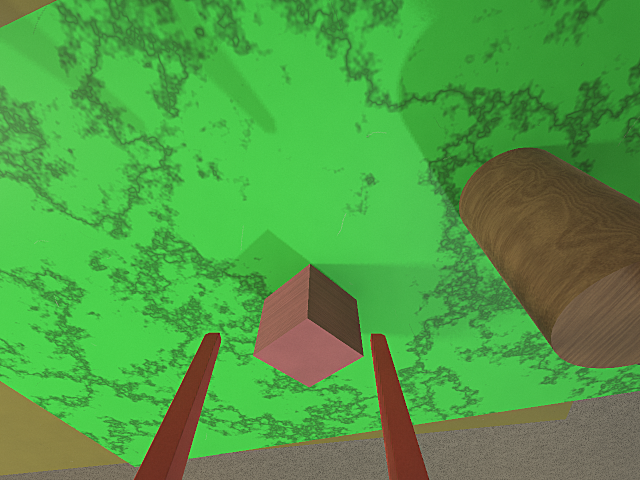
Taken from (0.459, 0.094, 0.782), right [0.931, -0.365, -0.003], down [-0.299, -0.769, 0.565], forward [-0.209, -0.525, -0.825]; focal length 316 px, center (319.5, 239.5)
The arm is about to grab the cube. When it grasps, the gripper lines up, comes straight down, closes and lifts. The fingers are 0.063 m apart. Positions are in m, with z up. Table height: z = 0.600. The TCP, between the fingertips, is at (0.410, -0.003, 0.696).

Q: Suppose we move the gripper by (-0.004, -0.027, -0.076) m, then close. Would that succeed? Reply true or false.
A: false
